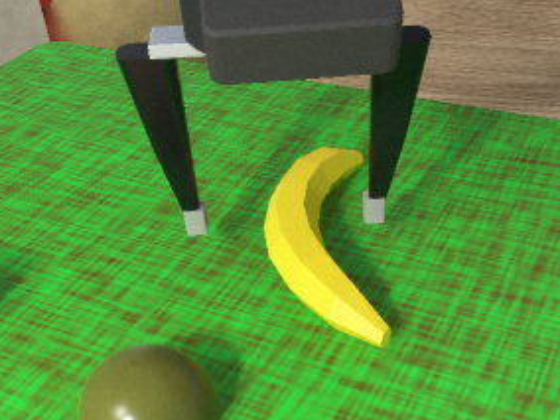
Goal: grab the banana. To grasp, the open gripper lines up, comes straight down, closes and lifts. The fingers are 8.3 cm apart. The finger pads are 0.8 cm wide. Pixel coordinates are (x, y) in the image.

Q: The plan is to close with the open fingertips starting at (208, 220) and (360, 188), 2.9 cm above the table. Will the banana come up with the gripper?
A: No.
